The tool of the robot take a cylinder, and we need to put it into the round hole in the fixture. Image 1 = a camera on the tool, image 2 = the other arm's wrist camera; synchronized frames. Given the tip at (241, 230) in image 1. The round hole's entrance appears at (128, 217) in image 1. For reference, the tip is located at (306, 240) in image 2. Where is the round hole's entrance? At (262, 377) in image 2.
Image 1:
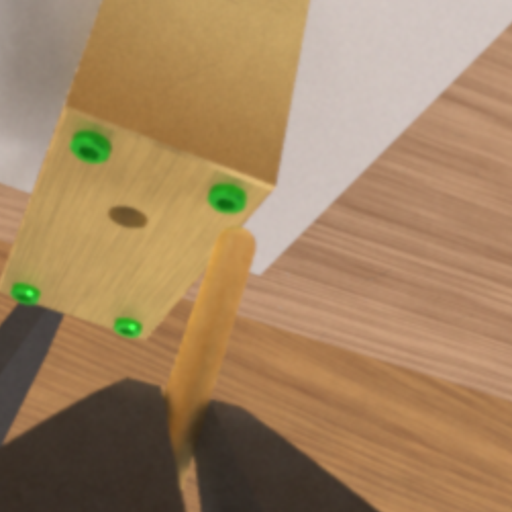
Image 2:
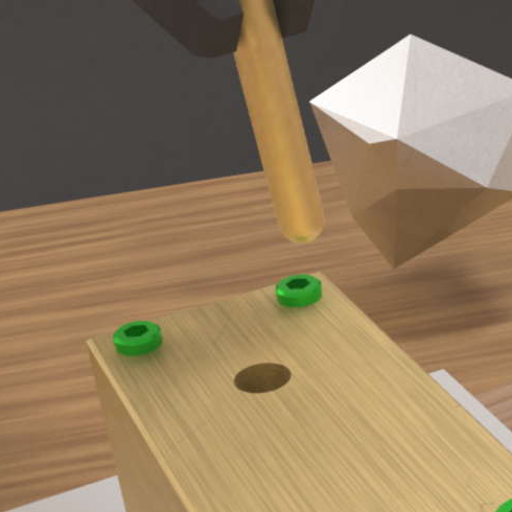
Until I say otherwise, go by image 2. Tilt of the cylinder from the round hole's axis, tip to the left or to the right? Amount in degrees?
6 degrees right

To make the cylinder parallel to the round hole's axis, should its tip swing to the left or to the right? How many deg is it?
6 degrees left

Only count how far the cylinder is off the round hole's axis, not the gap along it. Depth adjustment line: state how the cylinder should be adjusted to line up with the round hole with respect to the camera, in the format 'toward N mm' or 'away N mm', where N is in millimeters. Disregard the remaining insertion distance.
toward 21.8 mm

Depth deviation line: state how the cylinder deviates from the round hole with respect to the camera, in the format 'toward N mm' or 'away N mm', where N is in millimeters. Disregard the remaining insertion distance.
away 21.8 mm

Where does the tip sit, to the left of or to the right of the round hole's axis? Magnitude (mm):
7.6 mm right

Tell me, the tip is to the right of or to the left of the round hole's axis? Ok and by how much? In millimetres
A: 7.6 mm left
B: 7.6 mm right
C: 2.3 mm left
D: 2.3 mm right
B
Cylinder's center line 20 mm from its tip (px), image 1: (203, 347)
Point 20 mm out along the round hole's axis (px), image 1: (97, 326)
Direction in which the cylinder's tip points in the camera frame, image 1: [0.26, -0.79, 0.56]
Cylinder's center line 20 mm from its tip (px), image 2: (269, 92)
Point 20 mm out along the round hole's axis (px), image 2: (238, 220)
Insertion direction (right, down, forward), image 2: [0.10, 0.84, 0.53]
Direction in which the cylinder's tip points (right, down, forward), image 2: [0.20, 0.82, 0.54]
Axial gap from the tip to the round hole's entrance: 6.5 mm
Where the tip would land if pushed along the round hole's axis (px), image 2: (311, 285)
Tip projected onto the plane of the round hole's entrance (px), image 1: (248, 194)

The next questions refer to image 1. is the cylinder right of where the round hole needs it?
yes

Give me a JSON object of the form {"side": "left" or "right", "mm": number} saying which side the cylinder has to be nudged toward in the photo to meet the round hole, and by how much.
{"side": "left", "mm": 17.5}
